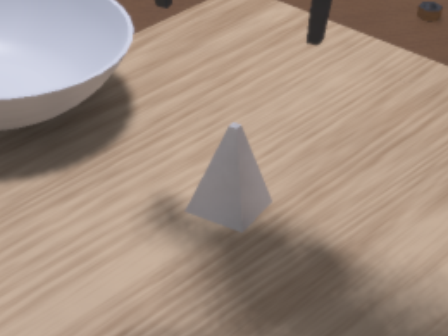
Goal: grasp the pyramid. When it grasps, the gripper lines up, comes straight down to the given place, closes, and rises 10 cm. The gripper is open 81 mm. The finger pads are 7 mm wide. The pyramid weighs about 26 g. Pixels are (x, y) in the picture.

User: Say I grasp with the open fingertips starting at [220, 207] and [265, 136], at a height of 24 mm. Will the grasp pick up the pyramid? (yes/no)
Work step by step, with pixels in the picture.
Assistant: Way in: clear.
The fingers overlap it by 30 mm from their tips.
Width at the pads: 23 mm
Once gripped, the pads press on it about 20° from head-on.
Weight: about 26 g
Center of mass: [230, 183], 6 mm horizontally from the middle of where it's gripped
The pads can hold that.
Answer: yes
